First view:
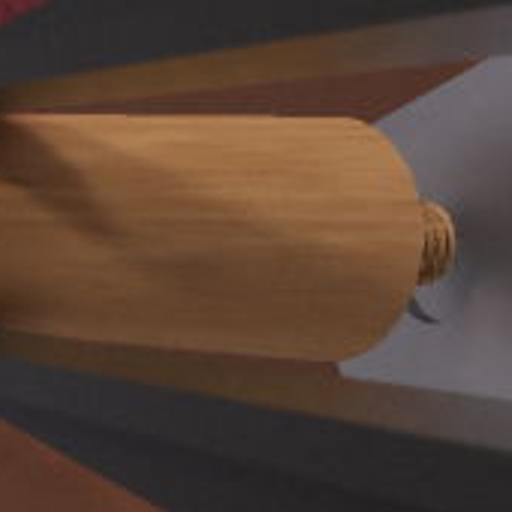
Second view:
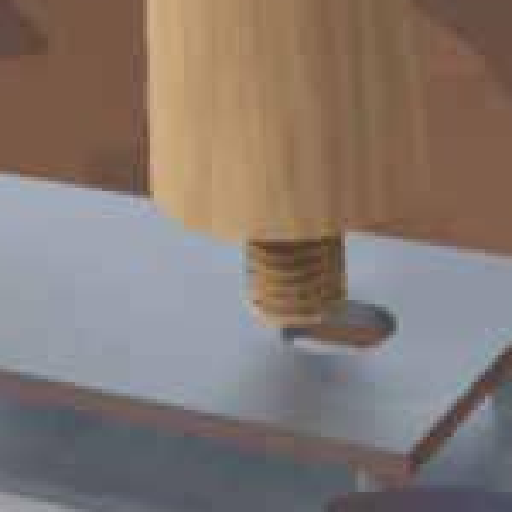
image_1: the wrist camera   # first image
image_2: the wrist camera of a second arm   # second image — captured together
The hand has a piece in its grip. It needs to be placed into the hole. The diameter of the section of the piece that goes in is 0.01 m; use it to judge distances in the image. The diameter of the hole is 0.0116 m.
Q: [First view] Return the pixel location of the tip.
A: (423, 244)
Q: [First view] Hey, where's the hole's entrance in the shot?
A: (432, 274)
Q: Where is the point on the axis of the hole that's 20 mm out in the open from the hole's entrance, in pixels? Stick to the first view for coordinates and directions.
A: (303, 274)
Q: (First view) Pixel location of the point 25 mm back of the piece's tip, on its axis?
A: (249, 235)
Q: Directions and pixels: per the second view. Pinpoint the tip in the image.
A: (298, 302)
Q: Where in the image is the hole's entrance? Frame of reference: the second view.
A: (338, 326)
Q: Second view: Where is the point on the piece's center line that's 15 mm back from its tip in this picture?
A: (288, 166)
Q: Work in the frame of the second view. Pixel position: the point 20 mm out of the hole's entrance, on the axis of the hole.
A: (325, 141)
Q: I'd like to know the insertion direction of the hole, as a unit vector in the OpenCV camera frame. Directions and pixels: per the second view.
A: [0.07, 0.95, 0.29]
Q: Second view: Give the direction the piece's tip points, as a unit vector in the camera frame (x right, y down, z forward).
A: [0.07, 0.94, 0.34]
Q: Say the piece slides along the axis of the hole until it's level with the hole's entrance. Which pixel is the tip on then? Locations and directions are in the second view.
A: (300, 333)
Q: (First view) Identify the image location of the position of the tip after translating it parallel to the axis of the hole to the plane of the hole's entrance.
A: (444, 244)
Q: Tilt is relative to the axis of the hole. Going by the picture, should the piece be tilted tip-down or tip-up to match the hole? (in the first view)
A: tip-up
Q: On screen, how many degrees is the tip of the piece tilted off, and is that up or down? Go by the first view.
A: 2°, down
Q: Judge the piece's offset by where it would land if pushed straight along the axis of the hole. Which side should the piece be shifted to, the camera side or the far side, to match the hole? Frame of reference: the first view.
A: The far side, 2 mm.
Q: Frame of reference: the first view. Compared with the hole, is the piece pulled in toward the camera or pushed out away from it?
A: Pulled in
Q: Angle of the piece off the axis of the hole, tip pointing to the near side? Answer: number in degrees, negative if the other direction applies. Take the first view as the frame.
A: 3
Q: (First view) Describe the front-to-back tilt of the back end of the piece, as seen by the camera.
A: Leaning away from the camera
